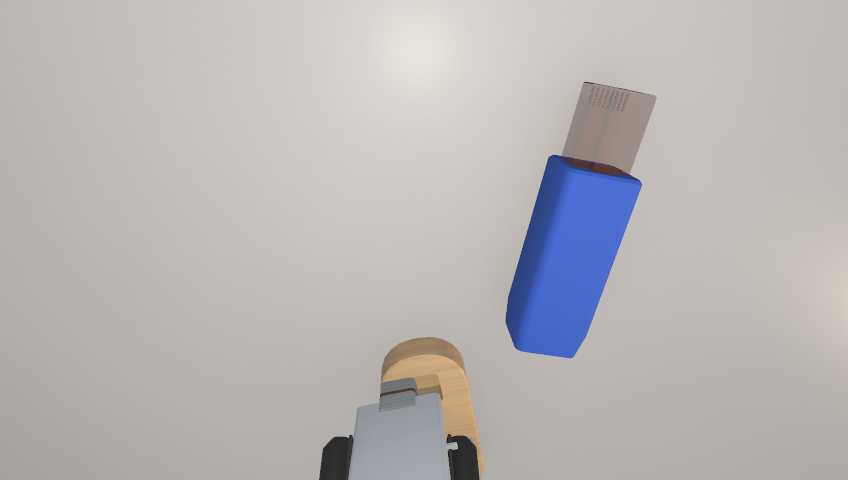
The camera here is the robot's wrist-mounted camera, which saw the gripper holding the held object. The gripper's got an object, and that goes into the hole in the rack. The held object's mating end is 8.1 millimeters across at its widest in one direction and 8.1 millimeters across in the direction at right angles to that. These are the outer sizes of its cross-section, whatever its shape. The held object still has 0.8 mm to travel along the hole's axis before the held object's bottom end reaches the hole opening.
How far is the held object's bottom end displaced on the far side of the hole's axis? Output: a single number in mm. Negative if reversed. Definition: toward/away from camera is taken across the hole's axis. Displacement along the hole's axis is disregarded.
0
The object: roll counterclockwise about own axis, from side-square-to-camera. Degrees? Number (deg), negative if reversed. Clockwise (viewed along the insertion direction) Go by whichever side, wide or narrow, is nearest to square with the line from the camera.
12.7
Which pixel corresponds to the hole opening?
[423, 390]
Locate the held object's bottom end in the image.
[400, 392]
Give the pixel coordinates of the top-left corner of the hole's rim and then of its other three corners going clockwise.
[401, 379], [437, 372], [443, 401], [409, 407]
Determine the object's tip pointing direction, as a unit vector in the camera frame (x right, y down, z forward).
[-0.04, -0.37, 0.93]
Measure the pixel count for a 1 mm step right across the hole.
4.2
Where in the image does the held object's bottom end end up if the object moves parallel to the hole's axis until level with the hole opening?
[400, 390]
